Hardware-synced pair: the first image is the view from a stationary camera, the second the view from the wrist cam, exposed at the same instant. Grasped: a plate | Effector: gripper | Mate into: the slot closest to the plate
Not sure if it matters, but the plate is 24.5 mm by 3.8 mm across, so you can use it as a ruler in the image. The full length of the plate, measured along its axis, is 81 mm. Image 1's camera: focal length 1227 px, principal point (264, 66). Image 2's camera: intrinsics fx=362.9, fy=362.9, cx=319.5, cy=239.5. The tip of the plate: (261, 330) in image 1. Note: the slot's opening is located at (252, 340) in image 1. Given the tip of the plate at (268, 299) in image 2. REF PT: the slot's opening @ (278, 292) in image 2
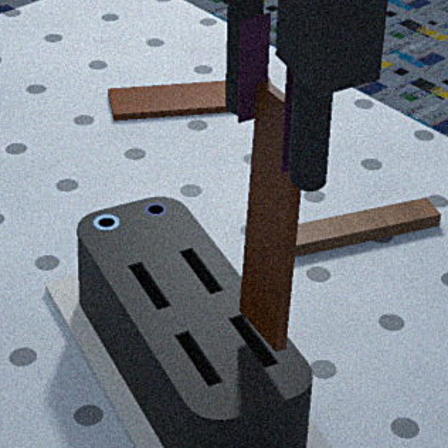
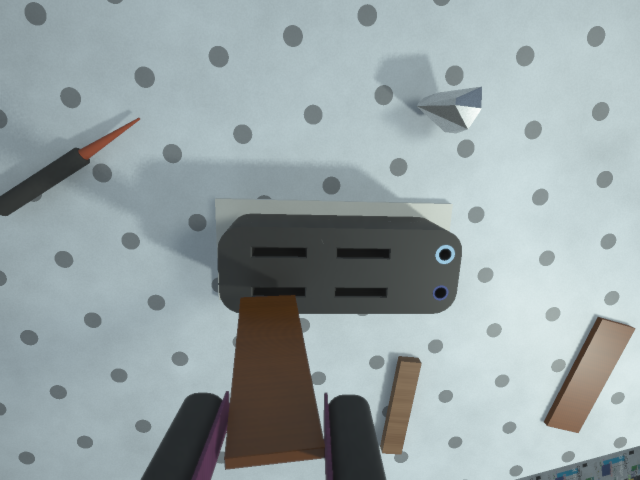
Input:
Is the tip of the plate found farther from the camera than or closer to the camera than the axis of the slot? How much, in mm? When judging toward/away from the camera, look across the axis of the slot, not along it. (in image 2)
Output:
Farther, 1.2 mm

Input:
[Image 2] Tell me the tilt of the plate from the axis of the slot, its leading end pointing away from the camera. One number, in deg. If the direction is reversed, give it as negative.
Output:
-4

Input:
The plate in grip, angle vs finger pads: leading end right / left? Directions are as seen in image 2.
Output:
Left

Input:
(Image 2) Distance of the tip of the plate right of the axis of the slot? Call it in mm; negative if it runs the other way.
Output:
-4.3

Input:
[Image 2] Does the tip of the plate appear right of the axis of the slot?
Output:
No
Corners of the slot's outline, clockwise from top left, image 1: (229, 318), (241, 315), (276, 362), (265, 366)
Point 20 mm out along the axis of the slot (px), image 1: (255, 292)
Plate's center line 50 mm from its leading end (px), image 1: (274, 191)
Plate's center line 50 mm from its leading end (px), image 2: (271, 373)
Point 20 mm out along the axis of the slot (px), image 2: (276, 310)
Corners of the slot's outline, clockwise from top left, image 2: (252, 287), (305, 288), (304, 296), (252, 296)
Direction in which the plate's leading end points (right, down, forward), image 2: [-0.16, -0.32, 0.93]
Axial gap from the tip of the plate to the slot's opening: 7.7 mm
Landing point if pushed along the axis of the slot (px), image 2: (269, 293)
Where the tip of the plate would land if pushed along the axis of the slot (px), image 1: (260, 348)

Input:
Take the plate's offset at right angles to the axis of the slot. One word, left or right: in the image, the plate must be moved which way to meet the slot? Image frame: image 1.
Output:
left

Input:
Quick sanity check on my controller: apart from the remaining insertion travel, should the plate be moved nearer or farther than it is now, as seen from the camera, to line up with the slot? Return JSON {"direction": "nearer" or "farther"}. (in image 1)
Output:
{"direction": "farther"}

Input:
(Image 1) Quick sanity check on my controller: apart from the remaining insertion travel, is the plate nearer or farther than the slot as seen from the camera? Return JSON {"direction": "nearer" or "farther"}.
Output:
{"direction": "nearer"}
